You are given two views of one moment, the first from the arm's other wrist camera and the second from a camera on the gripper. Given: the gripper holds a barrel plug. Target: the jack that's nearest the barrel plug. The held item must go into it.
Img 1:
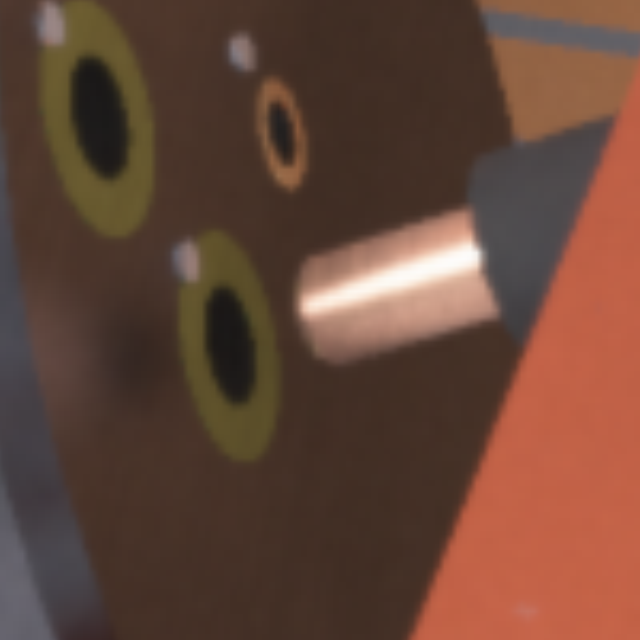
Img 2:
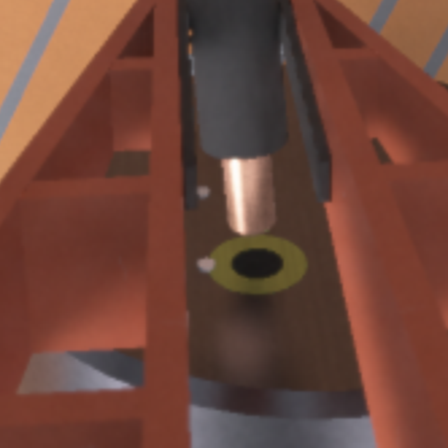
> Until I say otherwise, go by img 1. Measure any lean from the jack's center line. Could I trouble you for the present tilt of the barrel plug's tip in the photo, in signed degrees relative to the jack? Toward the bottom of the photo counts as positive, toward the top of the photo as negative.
+4°
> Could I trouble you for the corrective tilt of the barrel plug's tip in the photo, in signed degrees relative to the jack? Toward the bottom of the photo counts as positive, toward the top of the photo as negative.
-4°
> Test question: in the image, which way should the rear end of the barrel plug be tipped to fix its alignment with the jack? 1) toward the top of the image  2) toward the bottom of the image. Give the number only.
2
